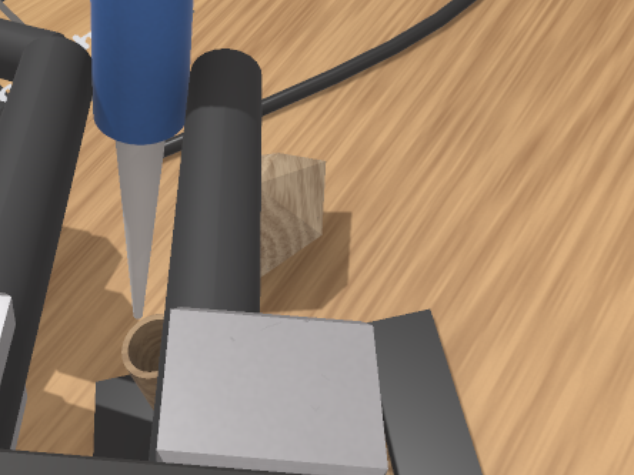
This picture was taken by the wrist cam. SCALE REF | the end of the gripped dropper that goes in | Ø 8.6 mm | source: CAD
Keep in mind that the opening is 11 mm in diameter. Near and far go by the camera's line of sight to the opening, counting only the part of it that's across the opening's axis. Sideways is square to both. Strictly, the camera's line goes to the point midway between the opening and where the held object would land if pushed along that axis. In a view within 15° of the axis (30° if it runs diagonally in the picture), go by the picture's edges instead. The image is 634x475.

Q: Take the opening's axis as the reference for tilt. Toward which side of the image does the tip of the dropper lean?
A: Left
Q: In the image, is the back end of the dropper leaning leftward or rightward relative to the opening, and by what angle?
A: Rightward, 19°
